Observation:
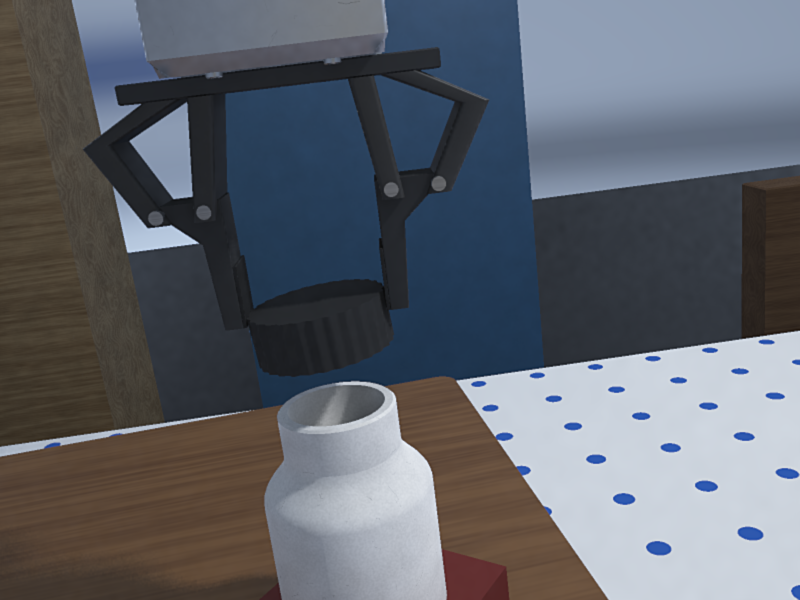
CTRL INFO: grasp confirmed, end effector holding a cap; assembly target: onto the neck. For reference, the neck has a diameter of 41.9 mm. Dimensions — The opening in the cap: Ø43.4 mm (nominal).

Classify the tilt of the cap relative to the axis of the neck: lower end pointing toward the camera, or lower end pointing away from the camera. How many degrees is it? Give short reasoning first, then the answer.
If it were straight, the cap would be seen about 71° from end-on
It's seen about 72° from end-on
Its tail end leans 72 - 71 = 1° away from the camera, so its lower end points toward the camera
=> 1 degree toward
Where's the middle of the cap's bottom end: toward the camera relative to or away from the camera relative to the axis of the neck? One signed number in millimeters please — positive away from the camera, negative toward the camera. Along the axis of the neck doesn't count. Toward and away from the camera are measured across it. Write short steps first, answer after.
Lower end at (327, 348), neck at (336, 404)
Gap along the axis ≈ 21.1 mm
Pushed straight on, it lands at (335, 404)
Its miss has a component of 0.3 px toward the camera
Scale that way ≈ 1.13 px/mm
Offset = 0.3 / 1.13 = 0.3 mm
=> -0.3
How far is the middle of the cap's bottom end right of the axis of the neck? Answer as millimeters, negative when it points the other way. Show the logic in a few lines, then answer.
Lower end at (327, 348), neck at (336, 404)
Gap along the axis ≈ 21.1 mm
Pushed straight on, it lands at (335, 404)
Its miss has a component of 0.7 px left
Scale that way ≈ 2.87 px/mm
Offset = 0.7 / 2.87 = 0.2 mm
=> -0.2
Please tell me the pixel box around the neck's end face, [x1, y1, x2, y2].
[279, 381, 393, 430]
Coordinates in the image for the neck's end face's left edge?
(279, 414)
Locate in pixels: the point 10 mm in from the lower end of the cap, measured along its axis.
(320, 321)
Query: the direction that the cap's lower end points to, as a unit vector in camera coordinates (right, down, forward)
[0.19, 0.95, 0.26]
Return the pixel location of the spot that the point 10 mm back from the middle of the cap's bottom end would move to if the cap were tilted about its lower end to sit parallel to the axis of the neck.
(322, 320)
